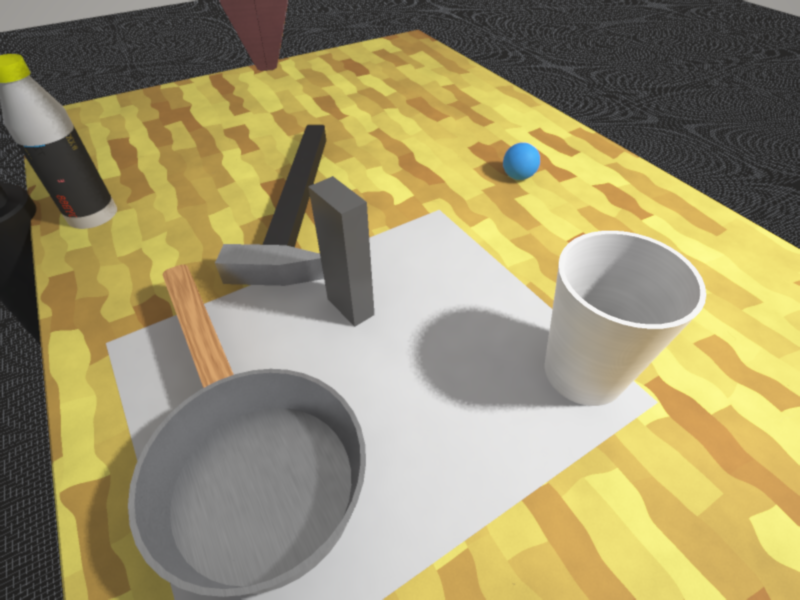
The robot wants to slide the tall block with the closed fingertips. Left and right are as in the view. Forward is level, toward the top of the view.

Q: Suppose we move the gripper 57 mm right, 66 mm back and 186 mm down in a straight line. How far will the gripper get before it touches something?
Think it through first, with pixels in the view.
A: Path of the gripper's tip: [267, 70] to [358, 307]
Height above the table: 185 mm to 0 mm
After 132 mm, a finger hits the tall block at [338, 233].
Answer: About 132 mm
